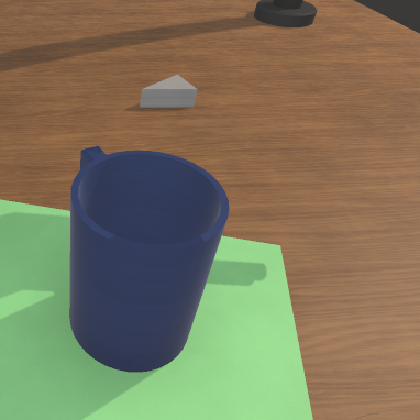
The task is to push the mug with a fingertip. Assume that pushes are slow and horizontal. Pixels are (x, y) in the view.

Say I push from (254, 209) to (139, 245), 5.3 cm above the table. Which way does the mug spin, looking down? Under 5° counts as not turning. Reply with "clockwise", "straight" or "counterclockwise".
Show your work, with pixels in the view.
In the view, it goes mostly left.
The center of mass is at (130, 261). Projected to the push's height, it's at (132, 248).
The push's line passes through the center of mass.
Pushing left, through the center of mass, slides it with almost no turn.
Answer: straight
